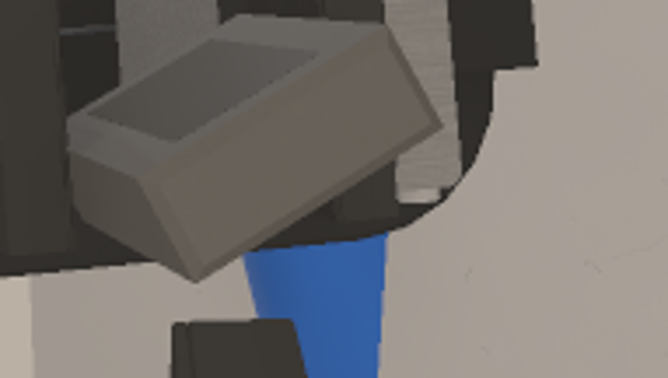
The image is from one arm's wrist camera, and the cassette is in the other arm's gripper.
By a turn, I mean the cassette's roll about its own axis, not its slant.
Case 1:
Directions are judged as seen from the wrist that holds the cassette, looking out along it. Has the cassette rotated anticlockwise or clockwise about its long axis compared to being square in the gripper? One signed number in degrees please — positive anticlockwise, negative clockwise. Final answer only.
-25

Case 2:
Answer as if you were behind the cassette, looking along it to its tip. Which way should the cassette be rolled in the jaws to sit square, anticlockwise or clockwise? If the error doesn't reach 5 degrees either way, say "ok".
anticlockwise

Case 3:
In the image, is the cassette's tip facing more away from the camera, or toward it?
toward

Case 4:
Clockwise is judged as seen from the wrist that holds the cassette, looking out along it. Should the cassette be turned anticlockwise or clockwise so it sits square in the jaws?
anticlockwise
